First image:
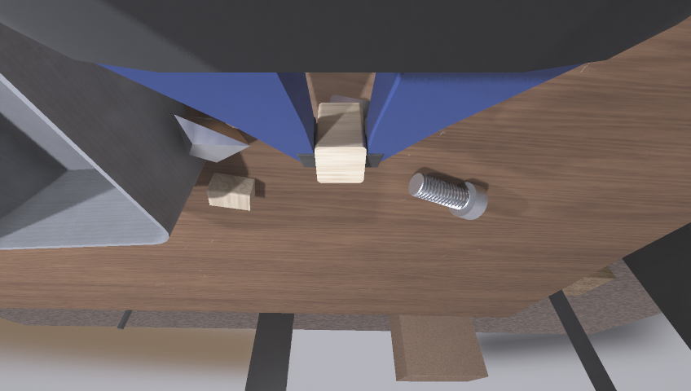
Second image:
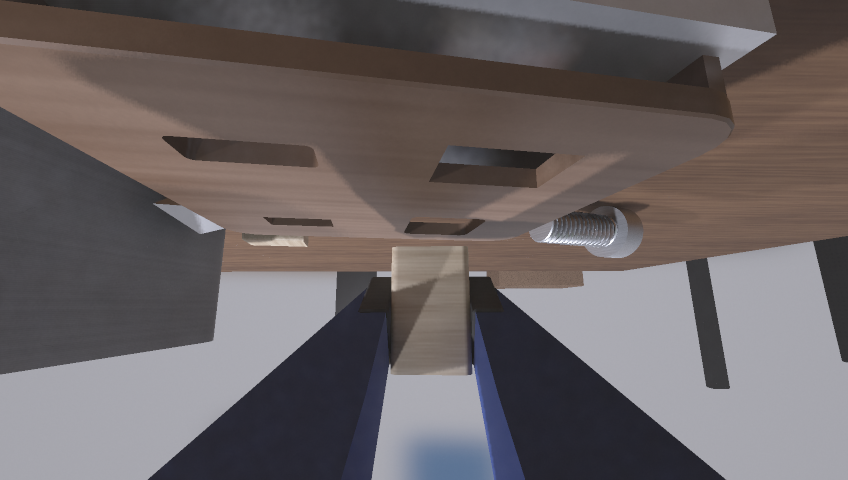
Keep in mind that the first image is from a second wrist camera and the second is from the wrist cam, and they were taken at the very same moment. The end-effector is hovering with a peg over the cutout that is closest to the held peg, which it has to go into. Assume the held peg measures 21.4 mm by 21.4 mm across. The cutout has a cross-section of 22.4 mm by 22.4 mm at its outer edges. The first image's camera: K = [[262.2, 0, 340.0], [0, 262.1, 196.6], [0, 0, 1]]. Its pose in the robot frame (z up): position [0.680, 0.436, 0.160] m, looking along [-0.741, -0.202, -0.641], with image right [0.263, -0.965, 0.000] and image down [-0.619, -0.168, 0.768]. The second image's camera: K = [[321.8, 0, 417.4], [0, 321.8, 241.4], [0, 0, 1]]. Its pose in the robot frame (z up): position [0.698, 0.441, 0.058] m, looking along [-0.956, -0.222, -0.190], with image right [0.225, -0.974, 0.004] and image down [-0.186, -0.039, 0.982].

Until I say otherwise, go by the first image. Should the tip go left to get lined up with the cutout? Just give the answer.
No
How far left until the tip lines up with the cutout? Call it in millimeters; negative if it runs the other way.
-3.9
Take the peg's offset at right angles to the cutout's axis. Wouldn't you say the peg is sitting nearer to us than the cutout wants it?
Yes
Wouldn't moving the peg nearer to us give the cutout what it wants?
No
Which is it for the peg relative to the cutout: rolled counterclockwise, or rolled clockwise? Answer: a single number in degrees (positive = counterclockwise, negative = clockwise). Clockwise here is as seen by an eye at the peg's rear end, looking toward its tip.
+12
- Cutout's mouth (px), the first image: [347, 116]
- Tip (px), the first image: [340, 121]
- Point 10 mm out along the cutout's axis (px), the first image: [348, 127]
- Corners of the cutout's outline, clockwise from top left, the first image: [331, 93], [373, 102], [362, 136], [324, 130]
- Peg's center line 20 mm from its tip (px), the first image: [340, 146]
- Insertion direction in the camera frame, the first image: [0.00, -0.77, 0.64]
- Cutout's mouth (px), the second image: [441, 227]
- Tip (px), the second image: [429, 252]
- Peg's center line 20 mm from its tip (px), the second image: [430, 319]
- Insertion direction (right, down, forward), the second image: [0.00, -0.98, 0.19]
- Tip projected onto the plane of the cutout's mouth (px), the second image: [429, 225]
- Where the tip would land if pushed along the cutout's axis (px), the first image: [340, 112]
